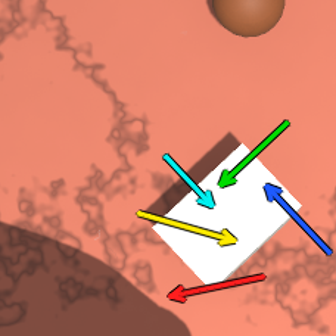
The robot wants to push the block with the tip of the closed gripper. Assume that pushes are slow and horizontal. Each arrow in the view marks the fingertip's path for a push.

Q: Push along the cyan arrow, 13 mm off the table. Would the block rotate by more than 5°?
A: No.
